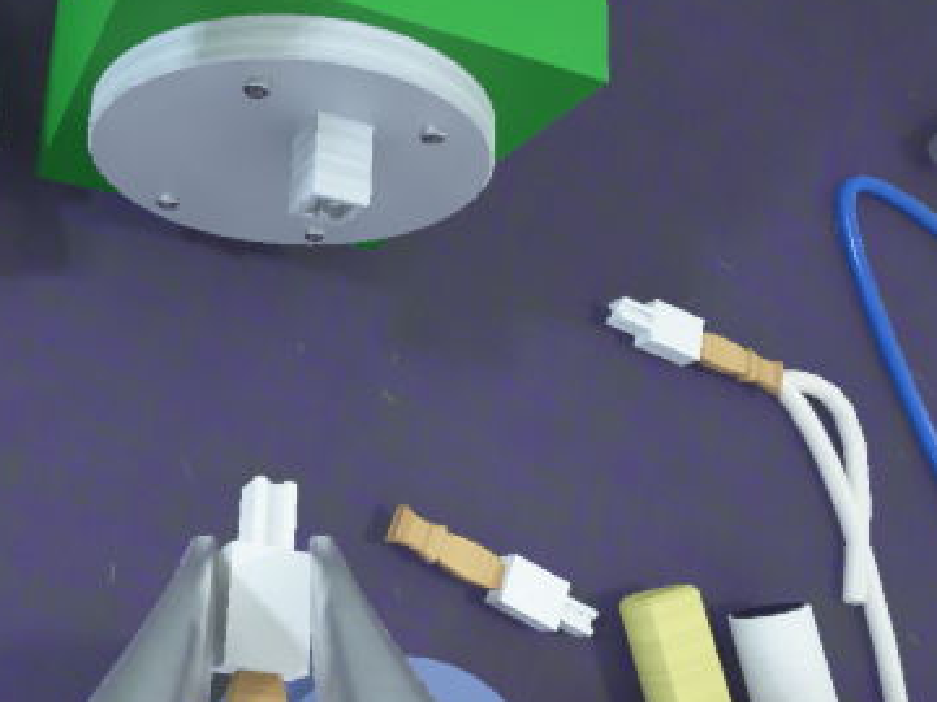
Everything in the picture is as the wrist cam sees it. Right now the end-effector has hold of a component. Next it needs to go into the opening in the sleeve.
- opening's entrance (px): (328, 210)
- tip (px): (269, 485)
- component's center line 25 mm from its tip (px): (257, 679)
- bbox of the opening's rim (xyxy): [304, 200, 353, 220]
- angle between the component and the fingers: 53 degrees
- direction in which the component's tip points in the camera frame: [0.06, -0.91, 0.40]
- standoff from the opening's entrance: 50 mm
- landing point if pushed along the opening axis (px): (290, 143)

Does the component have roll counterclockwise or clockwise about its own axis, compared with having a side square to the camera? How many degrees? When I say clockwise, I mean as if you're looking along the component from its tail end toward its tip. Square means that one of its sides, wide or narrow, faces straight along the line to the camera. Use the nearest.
Unclear from this view: probably between 35 degrees clockwise and 6 degrees clockwise. I'd look again from closer, or from another side.

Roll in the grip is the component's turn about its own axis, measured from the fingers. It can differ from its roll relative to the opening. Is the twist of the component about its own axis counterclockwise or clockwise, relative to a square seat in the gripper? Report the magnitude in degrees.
Unclear from this view: somewhere between 35 degrees clockwise and 6 degrees clockwise. A closer look or another angle would help.

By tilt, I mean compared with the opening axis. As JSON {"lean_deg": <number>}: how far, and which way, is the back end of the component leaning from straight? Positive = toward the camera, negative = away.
{"lean_deg": 9}

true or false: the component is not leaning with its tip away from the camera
false

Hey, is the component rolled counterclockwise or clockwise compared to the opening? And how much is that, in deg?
Unclear from this view: somewhere between 9 degrees clockwise and 20 degrees counterclockwise. A closer look or another angle would help.

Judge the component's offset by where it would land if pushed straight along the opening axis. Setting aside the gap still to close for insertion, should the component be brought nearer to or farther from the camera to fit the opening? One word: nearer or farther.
farther

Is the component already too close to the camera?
Yes

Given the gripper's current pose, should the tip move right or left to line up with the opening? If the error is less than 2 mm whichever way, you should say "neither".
right

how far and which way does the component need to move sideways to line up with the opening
6 mm right
